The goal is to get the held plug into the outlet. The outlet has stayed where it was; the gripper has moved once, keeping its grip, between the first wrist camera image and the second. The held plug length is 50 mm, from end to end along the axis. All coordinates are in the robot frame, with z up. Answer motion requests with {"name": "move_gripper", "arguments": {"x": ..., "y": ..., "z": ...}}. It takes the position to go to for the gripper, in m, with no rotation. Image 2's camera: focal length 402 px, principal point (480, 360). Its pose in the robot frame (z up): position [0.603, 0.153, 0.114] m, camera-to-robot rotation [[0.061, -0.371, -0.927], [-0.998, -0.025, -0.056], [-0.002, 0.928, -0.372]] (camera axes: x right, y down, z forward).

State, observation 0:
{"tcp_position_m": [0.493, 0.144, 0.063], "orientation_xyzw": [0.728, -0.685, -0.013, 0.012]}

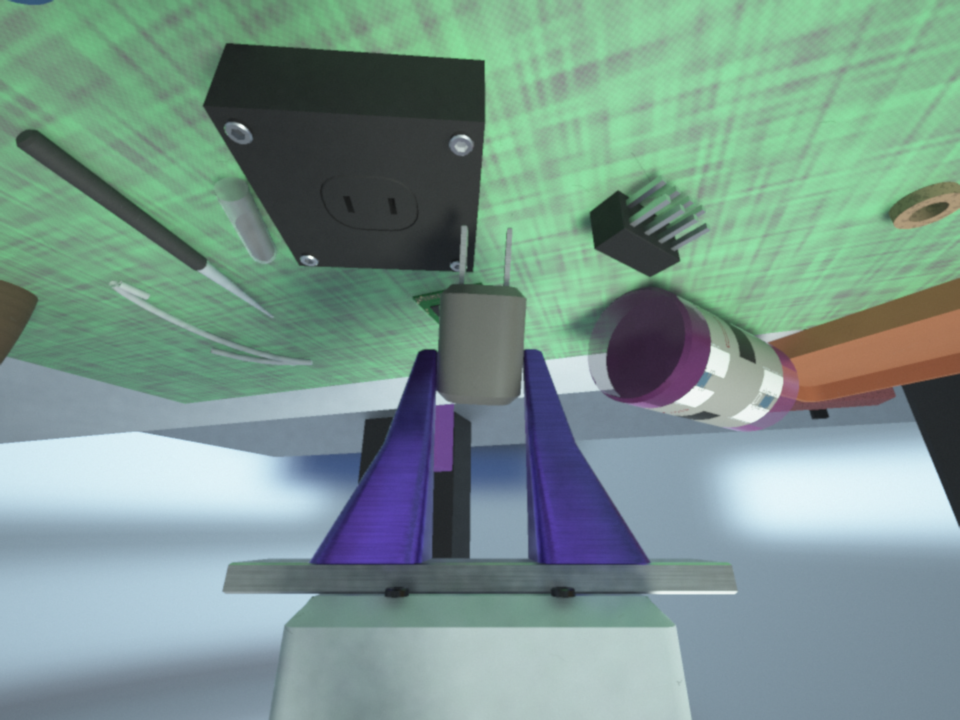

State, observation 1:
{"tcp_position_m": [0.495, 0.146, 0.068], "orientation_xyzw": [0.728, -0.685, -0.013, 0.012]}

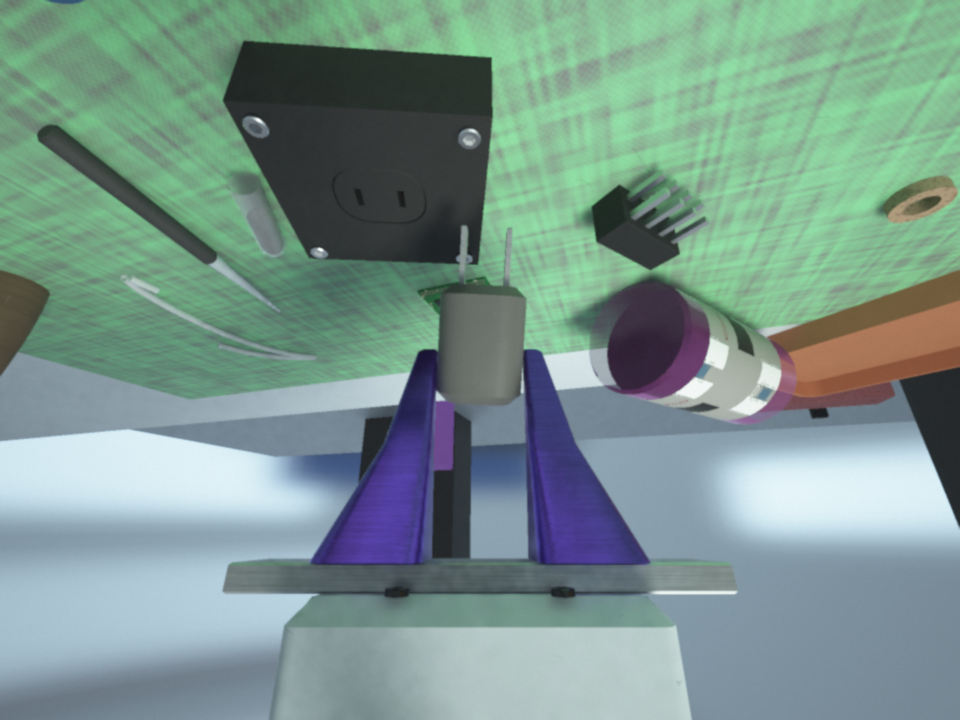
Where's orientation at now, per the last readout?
[0.728, -0.685, -0.013, 0.012]
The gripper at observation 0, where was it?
[0.493, 0.144, 0.063]
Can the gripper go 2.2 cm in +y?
{"name": "move_gripper", "arguments": {"x": 0.495, "y": 0.168, "z": 0.068}}
